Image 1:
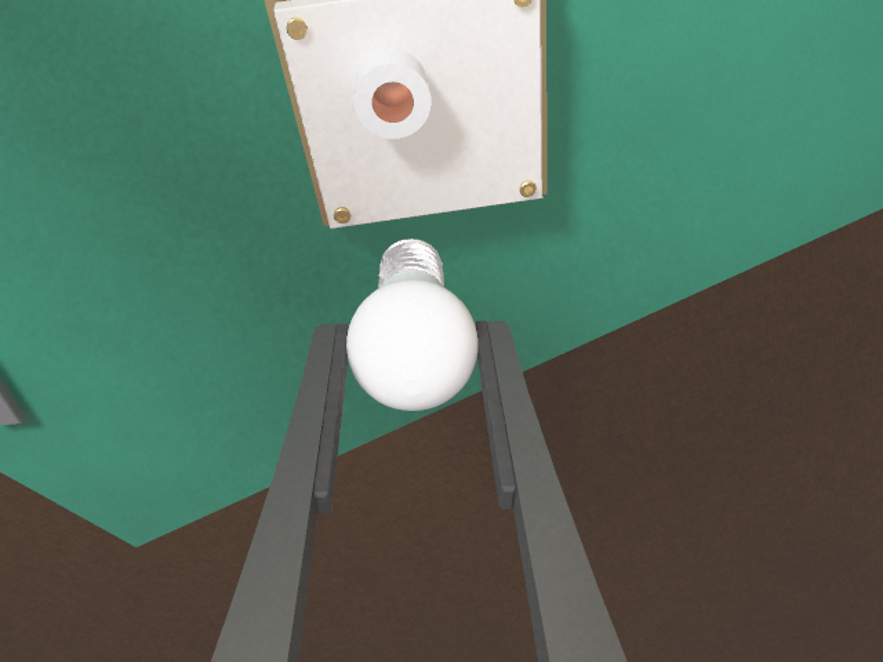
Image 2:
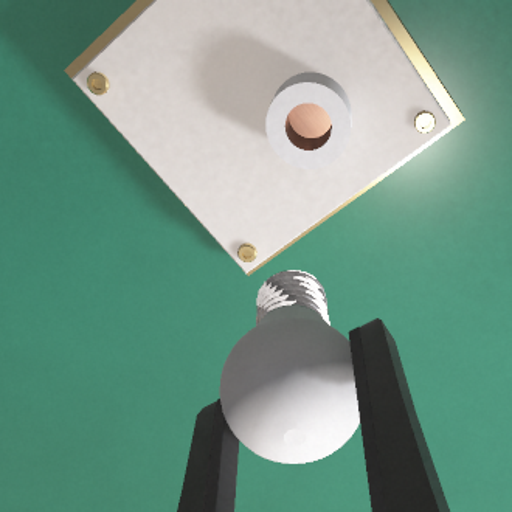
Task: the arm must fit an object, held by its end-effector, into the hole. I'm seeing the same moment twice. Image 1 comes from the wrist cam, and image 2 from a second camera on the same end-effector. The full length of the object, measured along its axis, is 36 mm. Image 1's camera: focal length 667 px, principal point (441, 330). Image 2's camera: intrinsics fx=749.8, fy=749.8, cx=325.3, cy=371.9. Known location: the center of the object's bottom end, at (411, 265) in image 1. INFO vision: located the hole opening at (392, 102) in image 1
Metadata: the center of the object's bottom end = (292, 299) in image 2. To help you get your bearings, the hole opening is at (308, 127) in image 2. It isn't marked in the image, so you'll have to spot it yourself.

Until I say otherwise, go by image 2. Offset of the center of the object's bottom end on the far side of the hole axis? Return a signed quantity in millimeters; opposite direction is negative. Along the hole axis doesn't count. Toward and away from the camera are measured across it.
4.2

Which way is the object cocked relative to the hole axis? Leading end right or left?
Left

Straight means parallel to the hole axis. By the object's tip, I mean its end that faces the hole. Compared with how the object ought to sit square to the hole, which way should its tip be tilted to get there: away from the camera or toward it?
Away from the camera

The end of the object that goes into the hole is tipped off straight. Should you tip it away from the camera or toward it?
away

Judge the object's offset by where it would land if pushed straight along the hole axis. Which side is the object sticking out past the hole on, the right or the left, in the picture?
right
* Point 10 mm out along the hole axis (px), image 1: (394, 116)
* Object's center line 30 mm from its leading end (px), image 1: (413, 364)
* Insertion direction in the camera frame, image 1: [-0.09, -0.66, 0.75]
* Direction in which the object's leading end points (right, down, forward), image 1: [-0.05, -0.59, 0.81]
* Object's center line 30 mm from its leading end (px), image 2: (294, 411)
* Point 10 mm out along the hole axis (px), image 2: (306, 137)
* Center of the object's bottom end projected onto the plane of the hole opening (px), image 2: (317, 145)
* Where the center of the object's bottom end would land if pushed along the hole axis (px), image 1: (393, 84)

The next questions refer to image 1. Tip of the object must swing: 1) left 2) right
1

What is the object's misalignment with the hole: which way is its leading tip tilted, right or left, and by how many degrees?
Right, 2 degrees
